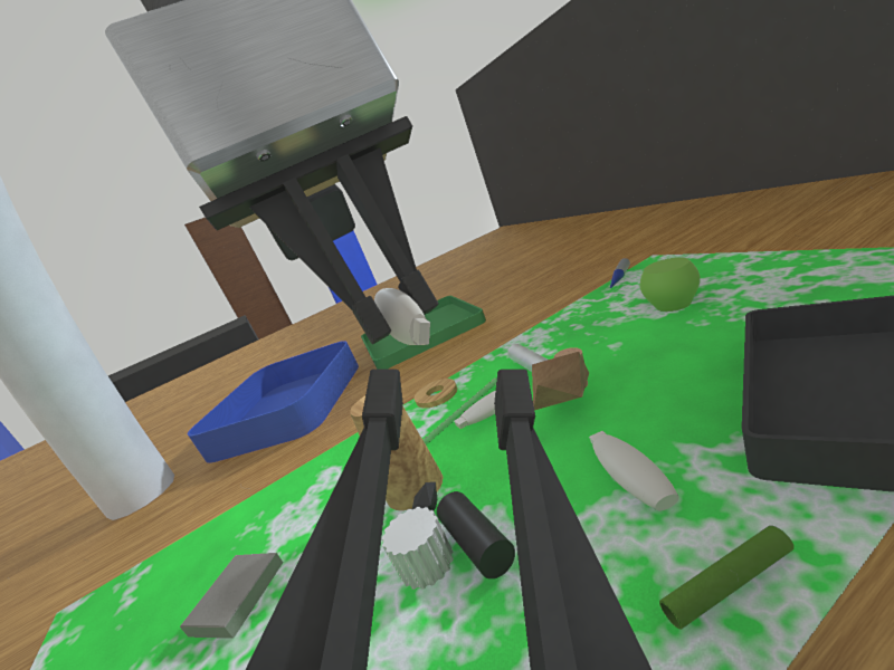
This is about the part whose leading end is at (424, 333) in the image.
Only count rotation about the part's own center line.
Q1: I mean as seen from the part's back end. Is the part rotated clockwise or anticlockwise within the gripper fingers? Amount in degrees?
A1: 28° anticlockwise
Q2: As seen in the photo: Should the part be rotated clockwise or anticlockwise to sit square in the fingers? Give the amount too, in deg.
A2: 28° anticlockwise
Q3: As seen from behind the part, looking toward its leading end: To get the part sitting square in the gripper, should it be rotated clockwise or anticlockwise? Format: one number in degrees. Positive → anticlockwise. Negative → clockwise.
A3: -28
